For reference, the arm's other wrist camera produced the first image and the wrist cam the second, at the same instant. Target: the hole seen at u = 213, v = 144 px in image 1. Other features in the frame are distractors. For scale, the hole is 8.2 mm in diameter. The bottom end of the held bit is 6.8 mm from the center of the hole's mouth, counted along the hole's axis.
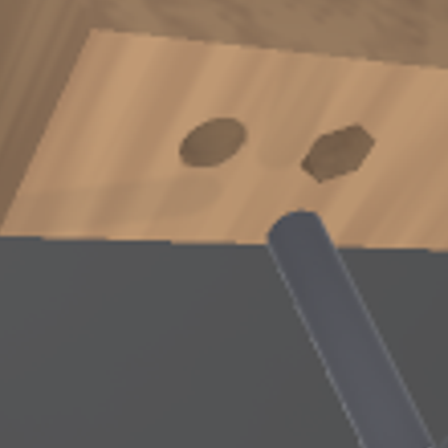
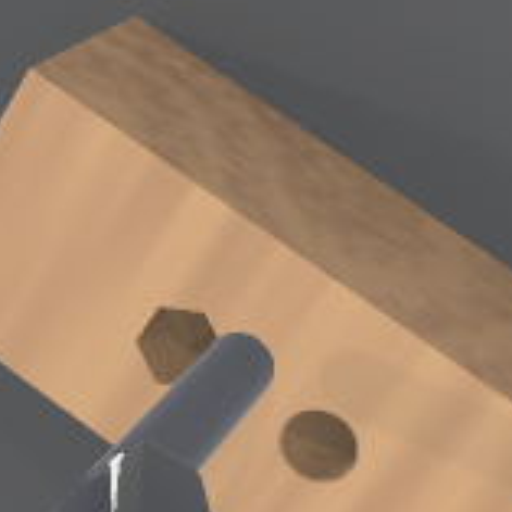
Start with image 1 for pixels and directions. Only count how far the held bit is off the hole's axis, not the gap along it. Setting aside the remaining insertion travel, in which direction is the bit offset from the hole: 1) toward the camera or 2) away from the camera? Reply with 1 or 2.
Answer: 2
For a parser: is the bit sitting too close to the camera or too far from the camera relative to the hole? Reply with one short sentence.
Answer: It is too far from the camera.
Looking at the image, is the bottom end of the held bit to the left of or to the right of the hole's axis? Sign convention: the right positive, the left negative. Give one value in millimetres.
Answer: 4.2
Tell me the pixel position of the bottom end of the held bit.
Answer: x=291, y=226
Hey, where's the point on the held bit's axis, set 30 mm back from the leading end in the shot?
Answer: x=389, y=428
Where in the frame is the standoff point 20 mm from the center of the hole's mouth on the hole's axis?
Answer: x=274, y=274
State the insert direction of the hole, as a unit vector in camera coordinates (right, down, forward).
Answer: [-0.33, -0.79, 0.52]
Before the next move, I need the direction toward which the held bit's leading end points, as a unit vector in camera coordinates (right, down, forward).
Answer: [-0.33, -0.79, 0.52]
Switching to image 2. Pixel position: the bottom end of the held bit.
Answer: x=242, y=363
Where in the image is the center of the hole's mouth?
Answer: x=318, y=447
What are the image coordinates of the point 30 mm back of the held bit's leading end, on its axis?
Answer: x=145, y=471
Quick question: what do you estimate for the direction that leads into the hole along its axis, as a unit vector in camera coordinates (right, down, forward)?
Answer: [0.46, -0.31, 0.83]
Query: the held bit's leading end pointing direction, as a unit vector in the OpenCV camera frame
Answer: [0.46, -0.31, 0.83]
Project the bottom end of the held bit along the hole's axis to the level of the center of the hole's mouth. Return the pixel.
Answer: x=260, y=342
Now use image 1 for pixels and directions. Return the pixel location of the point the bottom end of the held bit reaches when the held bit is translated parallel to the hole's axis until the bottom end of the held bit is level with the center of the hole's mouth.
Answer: x=271, y=185
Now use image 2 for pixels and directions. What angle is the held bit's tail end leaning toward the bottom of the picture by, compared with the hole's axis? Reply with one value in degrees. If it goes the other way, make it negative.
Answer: 0.0
